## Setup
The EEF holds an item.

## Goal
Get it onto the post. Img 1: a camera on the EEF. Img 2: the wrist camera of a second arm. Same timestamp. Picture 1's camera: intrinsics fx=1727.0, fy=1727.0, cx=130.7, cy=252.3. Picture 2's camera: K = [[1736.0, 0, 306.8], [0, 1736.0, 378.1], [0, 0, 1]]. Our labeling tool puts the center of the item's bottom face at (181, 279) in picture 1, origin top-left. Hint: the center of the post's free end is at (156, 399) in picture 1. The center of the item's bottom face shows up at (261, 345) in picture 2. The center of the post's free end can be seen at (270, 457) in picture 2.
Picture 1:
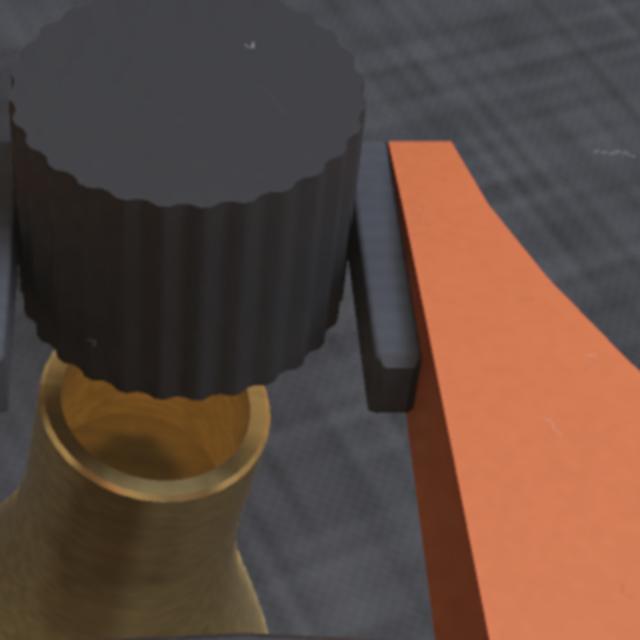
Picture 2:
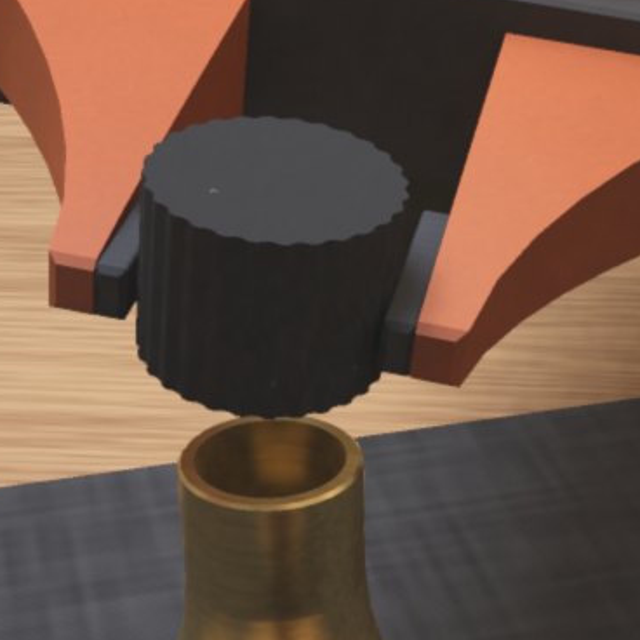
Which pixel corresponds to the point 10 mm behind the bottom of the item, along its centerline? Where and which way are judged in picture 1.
(185, 146)
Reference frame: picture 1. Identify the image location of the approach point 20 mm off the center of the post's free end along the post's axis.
(211, 178)
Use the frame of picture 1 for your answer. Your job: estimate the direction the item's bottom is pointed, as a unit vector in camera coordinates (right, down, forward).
[0.00, 0.72, 0.69]
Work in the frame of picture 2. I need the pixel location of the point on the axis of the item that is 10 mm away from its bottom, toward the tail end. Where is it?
(271, 227)
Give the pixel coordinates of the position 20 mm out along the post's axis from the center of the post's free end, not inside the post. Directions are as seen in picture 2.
(259, 217)
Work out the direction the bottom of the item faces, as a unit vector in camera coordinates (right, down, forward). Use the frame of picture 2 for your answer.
[-0.09, 0.82, 0.57]
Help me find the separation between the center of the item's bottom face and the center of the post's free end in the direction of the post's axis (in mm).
10 mm
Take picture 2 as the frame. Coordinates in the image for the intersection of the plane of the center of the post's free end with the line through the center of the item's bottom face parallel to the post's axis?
(267, 464)
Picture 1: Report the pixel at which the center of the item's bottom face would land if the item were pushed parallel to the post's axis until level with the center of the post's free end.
(155, 385)
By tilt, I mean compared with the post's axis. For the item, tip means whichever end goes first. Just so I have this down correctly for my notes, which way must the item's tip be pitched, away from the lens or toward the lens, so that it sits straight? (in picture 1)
Away
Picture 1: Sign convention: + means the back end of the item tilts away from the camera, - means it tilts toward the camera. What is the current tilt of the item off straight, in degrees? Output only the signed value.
+3
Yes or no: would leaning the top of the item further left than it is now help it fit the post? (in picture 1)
no
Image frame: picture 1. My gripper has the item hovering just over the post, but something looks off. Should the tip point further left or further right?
Further left.
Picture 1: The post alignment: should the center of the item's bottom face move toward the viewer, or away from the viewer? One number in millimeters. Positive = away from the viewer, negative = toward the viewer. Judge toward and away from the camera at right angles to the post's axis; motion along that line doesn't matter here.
-1
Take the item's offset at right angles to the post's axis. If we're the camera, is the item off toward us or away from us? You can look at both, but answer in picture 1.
away from us
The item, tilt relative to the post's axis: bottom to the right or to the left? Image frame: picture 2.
Left
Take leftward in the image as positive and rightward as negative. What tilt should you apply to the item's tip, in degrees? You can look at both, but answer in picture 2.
-6°
